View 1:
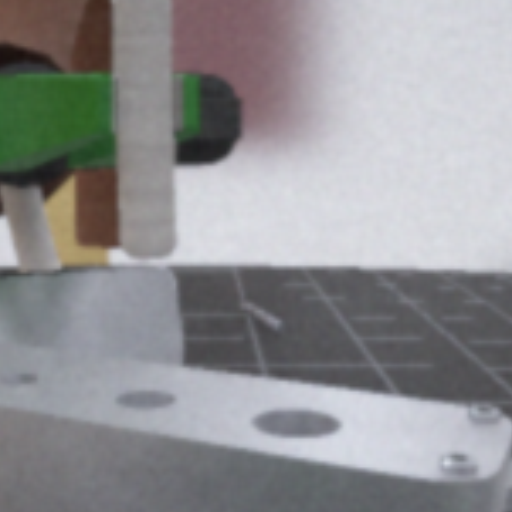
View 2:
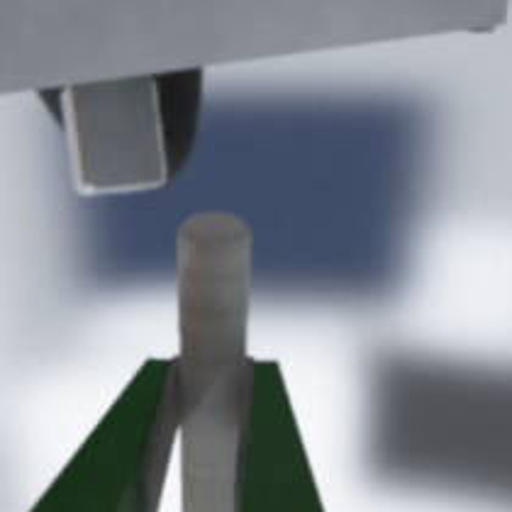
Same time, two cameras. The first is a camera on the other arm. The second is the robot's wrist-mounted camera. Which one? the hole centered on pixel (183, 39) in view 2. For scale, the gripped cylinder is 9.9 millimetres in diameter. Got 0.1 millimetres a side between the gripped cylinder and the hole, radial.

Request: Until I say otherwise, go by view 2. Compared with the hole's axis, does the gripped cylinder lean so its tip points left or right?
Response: Right
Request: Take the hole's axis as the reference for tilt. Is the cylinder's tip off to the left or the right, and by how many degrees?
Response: The right, 3°
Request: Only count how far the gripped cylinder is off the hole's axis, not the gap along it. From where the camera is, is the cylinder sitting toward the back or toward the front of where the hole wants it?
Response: front
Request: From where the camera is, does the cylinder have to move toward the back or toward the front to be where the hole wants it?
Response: back
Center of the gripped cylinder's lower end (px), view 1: (150, 257)
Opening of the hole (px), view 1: (145, 399)
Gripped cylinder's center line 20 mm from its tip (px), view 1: (145, 144)
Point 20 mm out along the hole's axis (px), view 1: (144, 282)
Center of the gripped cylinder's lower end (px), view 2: (214, 220)
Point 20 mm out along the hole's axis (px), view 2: (190, 177)
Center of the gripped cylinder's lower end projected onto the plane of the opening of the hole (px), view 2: (208, 52)
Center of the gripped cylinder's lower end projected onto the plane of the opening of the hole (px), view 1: (150, 376)
